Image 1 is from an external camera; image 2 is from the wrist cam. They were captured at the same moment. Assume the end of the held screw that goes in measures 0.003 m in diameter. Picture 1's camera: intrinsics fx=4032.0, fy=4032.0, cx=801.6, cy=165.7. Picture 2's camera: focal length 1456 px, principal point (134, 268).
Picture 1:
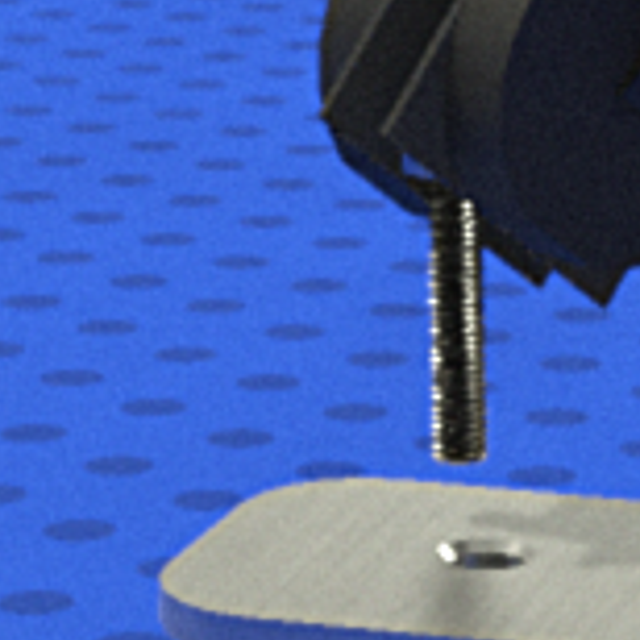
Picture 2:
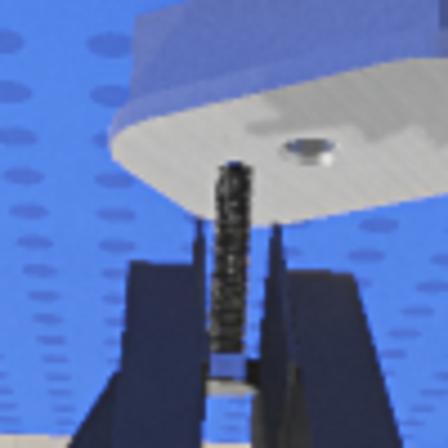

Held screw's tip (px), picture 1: (460, 457)
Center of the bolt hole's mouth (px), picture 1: (487, 553)
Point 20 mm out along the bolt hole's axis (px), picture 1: (489, 173)
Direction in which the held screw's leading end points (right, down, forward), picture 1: [0.00, 0.98, 0.21]
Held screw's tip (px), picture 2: (235, 167)
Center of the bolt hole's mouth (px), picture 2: (309, 152)
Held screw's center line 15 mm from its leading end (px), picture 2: (226, 354)
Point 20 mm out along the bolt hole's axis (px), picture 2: (309, 394)
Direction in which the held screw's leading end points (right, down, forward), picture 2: [0.07, -0.94, 0.33]
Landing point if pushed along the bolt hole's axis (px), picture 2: (236, 131)
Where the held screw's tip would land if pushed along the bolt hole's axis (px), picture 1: (460, 513)
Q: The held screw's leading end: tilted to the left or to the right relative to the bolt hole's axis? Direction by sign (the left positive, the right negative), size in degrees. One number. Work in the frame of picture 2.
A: -1
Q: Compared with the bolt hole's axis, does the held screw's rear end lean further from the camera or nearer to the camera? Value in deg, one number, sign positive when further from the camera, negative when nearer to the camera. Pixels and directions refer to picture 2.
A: 0
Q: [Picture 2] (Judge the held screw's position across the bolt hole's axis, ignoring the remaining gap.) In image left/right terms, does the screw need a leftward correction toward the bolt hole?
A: No
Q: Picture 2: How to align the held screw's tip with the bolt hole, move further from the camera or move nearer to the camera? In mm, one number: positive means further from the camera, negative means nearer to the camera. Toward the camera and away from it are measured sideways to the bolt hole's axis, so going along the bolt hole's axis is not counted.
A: 3.8
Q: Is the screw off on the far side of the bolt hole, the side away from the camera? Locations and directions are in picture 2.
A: No
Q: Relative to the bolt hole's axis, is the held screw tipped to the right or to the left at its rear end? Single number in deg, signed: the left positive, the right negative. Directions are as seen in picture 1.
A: 1
